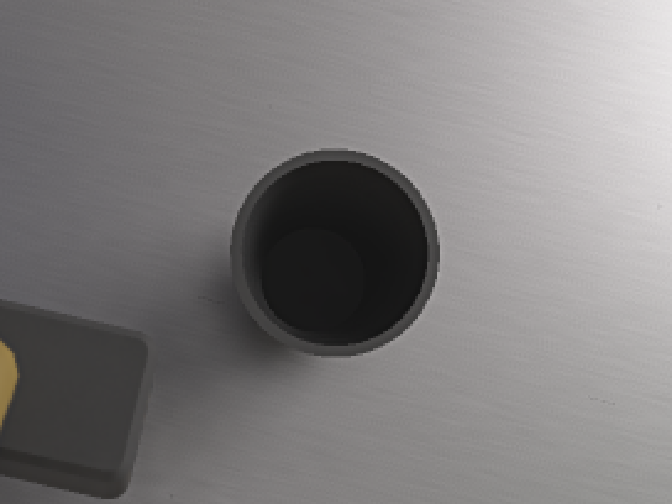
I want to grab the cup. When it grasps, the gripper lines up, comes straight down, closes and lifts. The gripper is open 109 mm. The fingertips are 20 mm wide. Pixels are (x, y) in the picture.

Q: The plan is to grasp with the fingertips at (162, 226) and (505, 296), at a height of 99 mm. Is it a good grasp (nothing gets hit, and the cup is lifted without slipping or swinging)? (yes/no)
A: no
